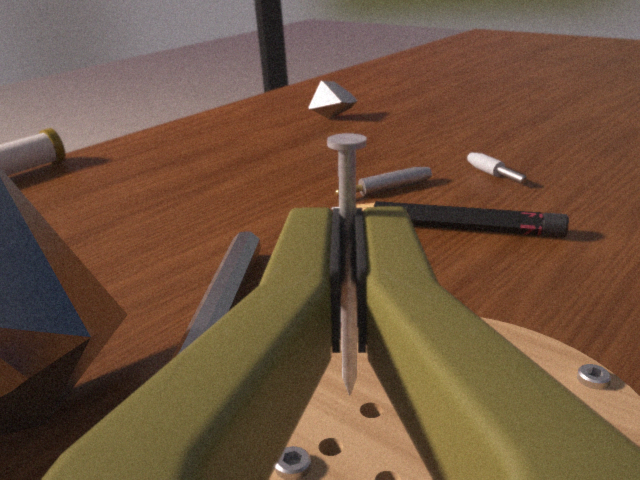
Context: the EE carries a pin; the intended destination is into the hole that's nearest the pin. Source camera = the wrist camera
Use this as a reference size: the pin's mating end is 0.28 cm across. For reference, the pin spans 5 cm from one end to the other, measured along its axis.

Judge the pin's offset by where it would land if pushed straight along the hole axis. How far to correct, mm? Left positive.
3.7 mm
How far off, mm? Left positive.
-3.7 mm
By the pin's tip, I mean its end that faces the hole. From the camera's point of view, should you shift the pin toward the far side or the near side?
The near side
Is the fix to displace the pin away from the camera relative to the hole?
No
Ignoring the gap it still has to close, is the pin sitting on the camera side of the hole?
No
